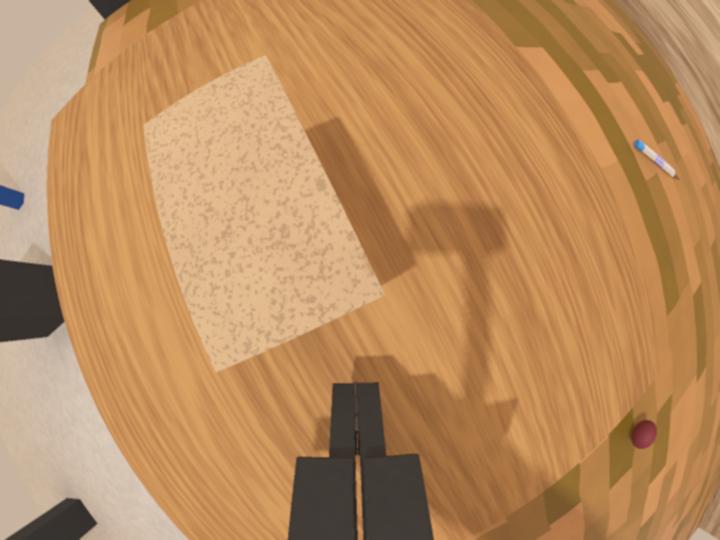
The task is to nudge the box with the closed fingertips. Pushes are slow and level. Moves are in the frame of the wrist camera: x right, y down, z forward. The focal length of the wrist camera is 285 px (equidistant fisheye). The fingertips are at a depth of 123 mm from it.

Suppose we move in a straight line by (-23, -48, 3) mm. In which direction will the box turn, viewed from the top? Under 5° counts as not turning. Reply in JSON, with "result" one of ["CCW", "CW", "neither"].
{"result": "neither"}

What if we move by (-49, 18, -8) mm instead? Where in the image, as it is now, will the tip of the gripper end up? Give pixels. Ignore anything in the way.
(254, 430)
